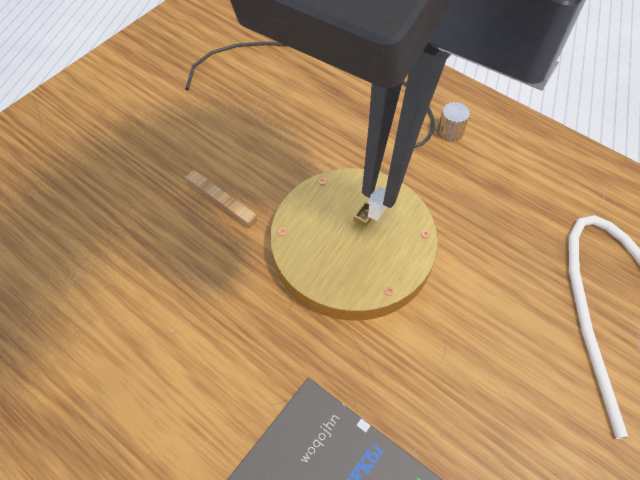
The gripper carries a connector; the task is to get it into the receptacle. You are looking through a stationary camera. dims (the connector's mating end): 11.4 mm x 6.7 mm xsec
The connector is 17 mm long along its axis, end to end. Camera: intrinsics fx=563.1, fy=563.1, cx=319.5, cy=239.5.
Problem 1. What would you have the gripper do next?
Shift the connector 7 mm left and 6 mm away from the camera. Then push it straight in.

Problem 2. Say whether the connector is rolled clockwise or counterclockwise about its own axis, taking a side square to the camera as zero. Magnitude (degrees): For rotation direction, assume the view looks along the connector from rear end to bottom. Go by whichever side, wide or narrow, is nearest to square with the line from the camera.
clockwise, 22 degrees
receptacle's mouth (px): (365, 211)
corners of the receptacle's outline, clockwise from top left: (365, 202), (374, 207), (365, 220), (356, 215)
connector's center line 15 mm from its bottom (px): (379, 198)
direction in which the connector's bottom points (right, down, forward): [0.00, 0.52, 0.86]
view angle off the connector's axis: 34 degrees
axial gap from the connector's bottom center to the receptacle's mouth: 10 mm
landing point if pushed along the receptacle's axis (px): (375, 221)
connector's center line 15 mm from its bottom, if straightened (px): (379, 198)
